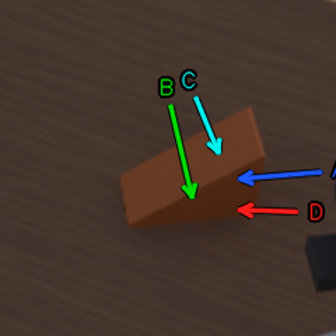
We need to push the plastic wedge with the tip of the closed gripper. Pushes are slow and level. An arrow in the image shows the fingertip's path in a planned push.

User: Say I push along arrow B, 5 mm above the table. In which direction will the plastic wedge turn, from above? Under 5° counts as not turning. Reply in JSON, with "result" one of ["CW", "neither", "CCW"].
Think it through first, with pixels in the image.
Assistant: The push goes from (170, 106) to (192, 196).
In the image, it goes mostly down.
The center of mass is at (207, 175). Projected to the push's height, it's at (205, 188).
The push's line passes left of the center of mass.
Pushing down, left of the center of mass, turns it counterclockwise.
Answer: {"result": "CCW"}
